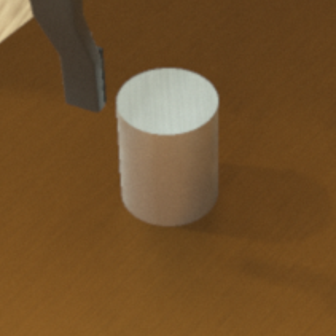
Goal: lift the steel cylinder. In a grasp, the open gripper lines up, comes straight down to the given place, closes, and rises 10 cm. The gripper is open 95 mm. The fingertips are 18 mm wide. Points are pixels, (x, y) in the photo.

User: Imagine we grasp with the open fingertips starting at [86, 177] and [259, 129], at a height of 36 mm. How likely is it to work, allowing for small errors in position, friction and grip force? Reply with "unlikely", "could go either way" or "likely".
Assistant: likely
